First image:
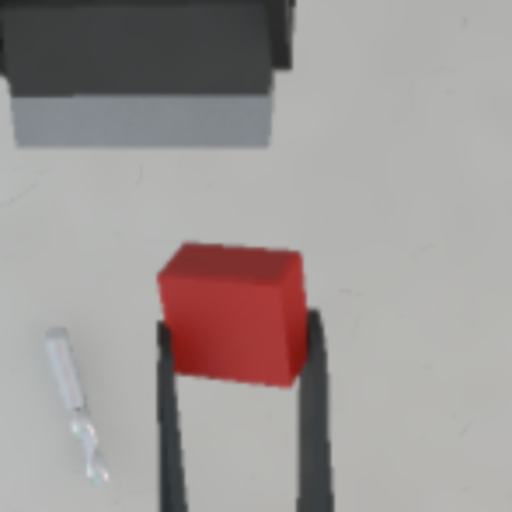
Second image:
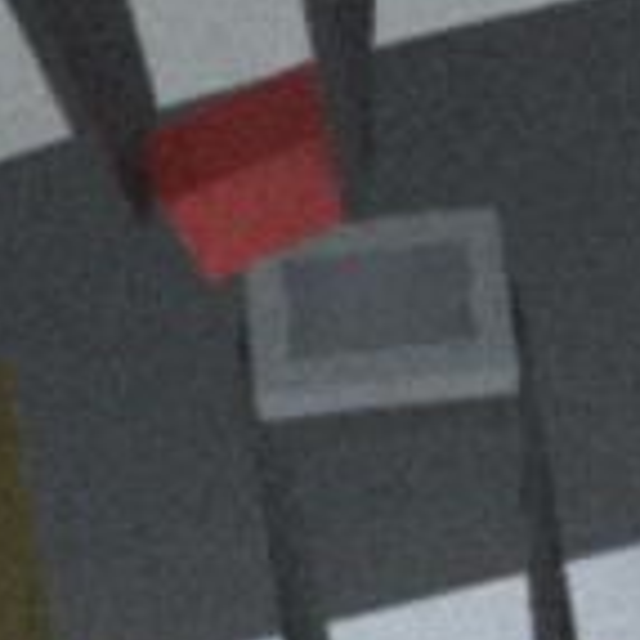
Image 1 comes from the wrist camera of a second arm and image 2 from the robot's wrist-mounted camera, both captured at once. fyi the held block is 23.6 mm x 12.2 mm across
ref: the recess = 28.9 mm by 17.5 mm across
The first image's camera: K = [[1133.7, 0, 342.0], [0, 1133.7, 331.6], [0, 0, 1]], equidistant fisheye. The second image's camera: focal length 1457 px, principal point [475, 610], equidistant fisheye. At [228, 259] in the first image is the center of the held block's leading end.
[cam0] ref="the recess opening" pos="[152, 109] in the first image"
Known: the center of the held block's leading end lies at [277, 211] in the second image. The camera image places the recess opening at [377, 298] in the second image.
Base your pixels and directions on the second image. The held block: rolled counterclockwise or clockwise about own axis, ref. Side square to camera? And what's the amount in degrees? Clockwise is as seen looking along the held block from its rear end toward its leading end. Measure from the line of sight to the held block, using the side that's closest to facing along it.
clockwise, 2 deg
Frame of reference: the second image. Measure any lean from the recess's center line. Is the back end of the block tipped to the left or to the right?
left
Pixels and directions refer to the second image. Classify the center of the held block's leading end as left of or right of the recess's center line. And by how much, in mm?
left, 11.9 mm
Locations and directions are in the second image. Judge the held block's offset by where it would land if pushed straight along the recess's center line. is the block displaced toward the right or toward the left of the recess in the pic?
toward the left
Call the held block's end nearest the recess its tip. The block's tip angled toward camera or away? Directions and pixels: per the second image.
away
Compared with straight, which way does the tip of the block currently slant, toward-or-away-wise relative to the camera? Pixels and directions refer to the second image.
Away from the camera
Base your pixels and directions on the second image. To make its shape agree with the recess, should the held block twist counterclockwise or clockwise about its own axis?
clockwise
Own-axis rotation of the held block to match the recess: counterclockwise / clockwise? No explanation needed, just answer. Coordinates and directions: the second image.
clockwise
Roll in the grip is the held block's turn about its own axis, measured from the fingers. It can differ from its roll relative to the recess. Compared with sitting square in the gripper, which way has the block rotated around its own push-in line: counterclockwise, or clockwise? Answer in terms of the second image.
It has rotated counterclockwise, by 26 degrees.
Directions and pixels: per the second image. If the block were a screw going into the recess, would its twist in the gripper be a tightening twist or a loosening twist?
It would be a loosening twist of 26 degrees.
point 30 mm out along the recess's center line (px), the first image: [162, 260]
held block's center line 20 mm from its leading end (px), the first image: [241, 352]
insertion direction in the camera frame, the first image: [0.03, -0.80, -0.59]
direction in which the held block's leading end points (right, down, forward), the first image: [-0.07, -0.83, -0.55]
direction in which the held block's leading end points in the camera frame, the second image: [0.09, 0.17, 0.98]
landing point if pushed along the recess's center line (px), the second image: [300, 306]
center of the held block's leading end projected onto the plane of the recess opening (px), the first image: [224, 108]
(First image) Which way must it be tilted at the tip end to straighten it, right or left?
right
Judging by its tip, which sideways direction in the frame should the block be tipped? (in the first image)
Right
